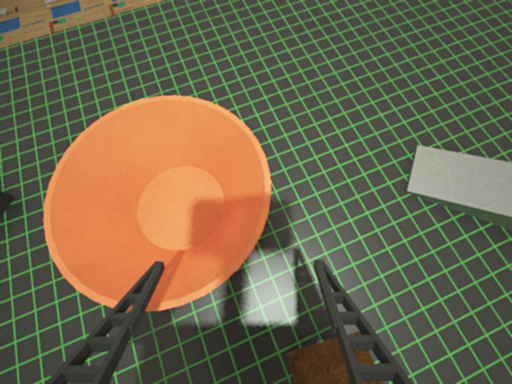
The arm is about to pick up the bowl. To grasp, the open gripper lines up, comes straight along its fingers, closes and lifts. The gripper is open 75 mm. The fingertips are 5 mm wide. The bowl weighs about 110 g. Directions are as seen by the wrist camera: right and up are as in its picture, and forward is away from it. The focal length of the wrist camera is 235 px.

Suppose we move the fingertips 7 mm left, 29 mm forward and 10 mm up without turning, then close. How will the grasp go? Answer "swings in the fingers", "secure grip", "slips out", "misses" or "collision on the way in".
swings in the fingers

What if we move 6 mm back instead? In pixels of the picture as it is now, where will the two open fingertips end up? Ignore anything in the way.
[159, 268] and [316, 266]

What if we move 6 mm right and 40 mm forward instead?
[196, 246] and [307, 245]

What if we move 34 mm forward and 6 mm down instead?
[184, 257] and [300, 256]

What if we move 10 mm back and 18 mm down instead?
[155, 310] and [318, 308]

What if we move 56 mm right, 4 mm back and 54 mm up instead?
[276, 156] and [431, 154]

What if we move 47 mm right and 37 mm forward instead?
[256, 247] and [370, 246]
